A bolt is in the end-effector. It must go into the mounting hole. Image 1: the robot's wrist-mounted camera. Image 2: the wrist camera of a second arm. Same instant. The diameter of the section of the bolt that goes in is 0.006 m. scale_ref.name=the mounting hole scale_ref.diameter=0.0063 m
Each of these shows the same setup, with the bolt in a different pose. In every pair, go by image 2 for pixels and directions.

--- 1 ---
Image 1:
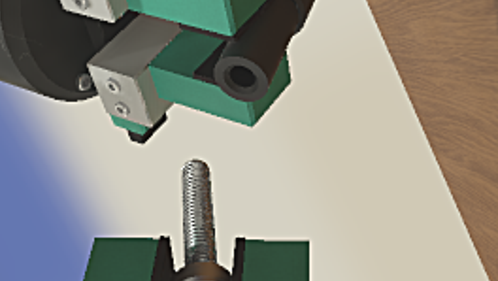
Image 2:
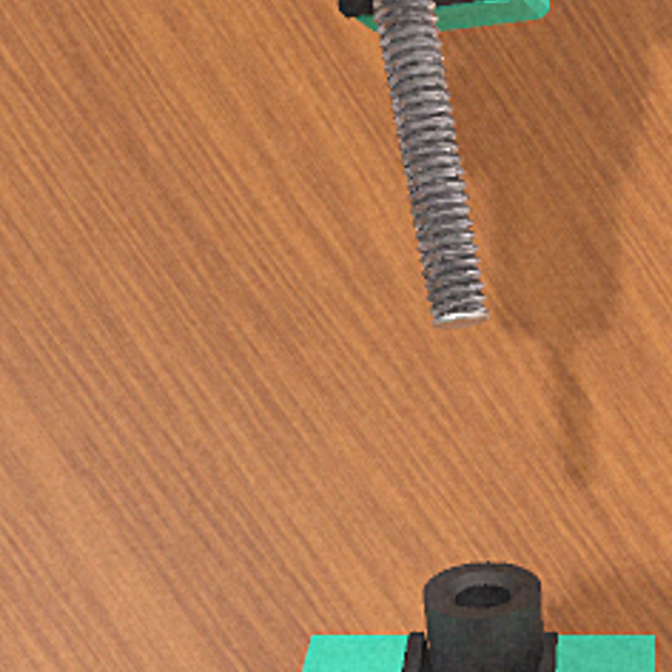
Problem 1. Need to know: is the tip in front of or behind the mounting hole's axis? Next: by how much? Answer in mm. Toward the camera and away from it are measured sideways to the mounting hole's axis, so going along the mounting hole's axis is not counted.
0.0 mm
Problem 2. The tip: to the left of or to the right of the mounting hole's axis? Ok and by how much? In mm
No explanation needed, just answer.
0.1 mm left
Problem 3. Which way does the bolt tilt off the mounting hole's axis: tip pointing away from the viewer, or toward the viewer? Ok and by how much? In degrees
26° toward
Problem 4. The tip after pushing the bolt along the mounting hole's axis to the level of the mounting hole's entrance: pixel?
(481, 589)
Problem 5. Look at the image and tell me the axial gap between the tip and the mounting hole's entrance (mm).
29.7

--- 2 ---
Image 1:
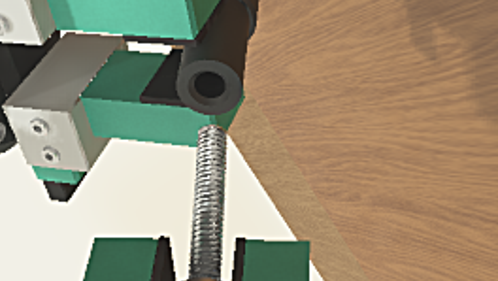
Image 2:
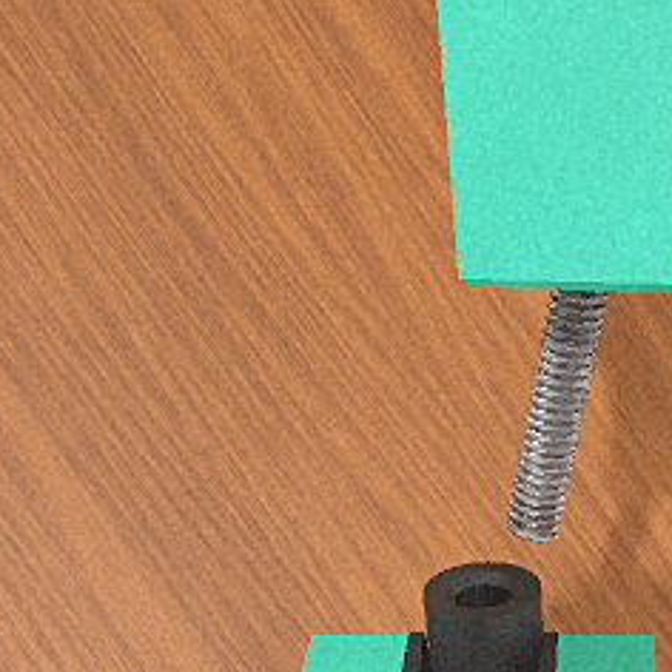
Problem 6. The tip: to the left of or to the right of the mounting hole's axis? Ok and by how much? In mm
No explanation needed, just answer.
5.7 mm right
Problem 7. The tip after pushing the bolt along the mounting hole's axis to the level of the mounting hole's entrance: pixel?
(534, 587)
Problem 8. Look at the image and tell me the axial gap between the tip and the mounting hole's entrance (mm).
7.1

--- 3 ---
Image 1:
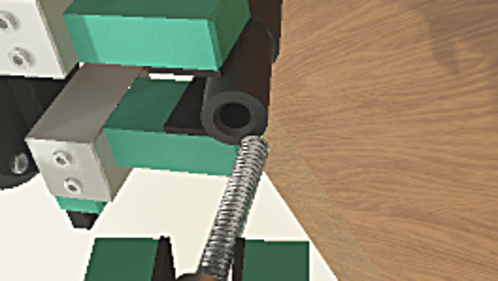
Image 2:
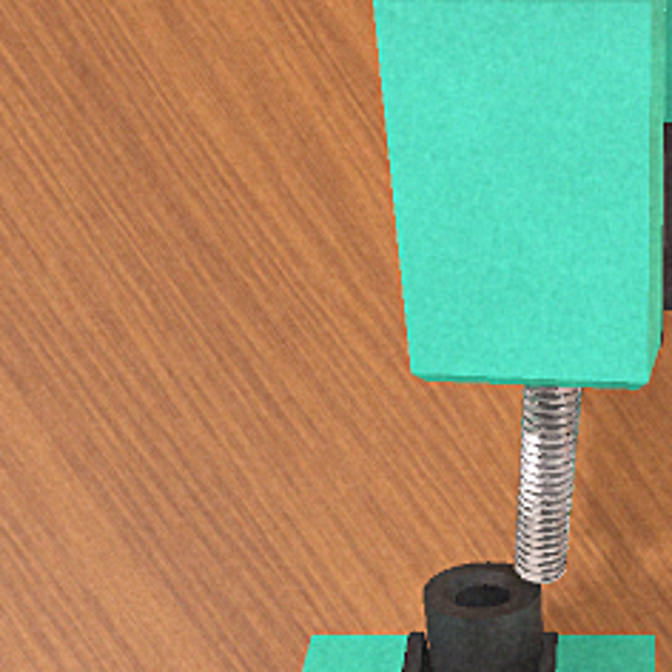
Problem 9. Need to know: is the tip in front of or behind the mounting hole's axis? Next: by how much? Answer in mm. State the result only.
2.7 mm behind
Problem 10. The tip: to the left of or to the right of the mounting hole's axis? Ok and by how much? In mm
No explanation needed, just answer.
6.5 mm right
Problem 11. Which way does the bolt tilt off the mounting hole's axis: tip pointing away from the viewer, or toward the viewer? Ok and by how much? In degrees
13° away
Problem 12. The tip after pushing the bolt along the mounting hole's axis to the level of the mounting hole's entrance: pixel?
(539, 574)
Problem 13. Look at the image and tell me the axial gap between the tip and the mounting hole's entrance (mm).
0.8

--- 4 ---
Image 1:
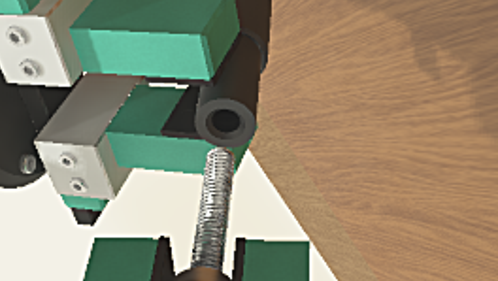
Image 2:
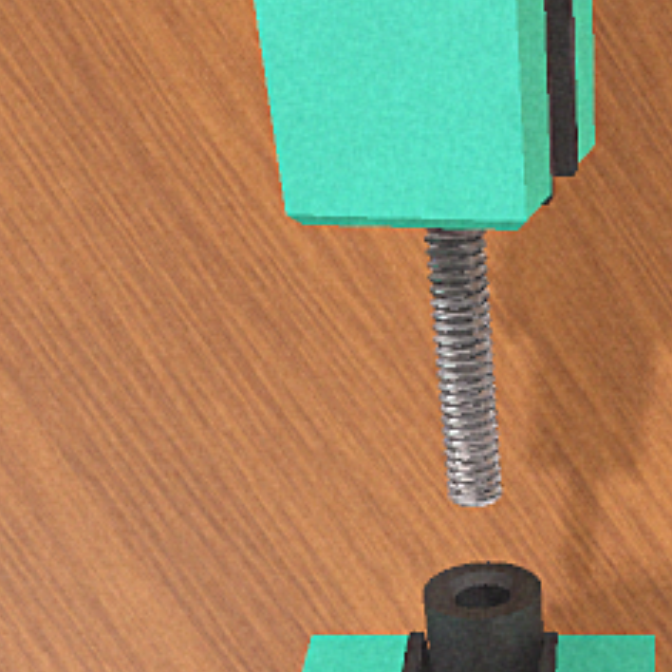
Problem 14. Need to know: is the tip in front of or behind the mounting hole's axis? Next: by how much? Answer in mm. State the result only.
0.0 mm
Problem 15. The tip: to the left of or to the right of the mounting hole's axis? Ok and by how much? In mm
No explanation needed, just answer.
0.0 mm
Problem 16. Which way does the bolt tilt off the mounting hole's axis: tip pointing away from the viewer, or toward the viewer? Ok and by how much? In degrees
0°
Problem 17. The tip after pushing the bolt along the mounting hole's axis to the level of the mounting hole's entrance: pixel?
(482, 589)
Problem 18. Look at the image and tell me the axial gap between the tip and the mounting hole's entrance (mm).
11.2
